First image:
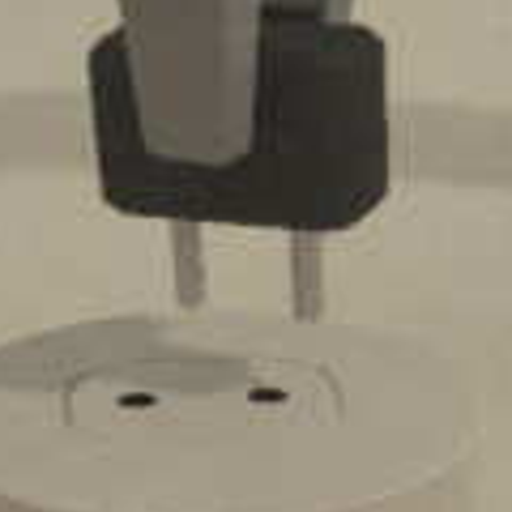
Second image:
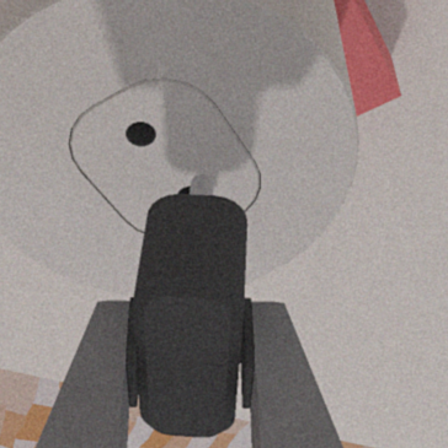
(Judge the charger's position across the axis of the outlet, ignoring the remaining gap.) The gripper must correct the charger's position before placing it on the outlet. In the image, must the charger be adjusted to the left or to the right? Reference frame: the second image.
To the left
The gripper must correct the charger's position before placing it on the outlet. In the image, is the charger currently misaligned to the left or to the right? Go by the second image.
To the right
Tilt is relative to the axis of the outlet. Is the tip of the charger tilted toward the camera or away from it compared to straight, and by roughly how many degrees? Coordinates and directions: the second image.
Away from the camera, 2°
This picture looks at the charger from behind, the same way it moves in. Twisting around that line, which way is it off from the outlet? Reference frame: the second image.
Clockwise.
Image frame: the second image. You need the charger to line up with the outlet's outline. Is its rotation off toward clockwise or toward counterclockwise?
It's off toward clockwise.
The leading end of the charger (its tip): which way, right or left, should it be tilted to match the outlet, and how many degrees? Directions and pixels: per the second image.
Left, 4°
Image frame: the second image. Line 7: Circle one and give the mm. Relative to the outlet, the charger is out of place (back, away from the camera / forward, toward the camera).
Back, away from the camera, 3.8 mm
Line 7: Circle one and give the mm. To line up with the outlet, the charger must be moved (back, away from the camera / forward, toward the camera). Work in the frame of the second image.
Forward, toward the camera, 3.8 mm
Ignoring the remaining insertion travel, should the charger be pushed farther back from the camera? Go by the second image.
No.
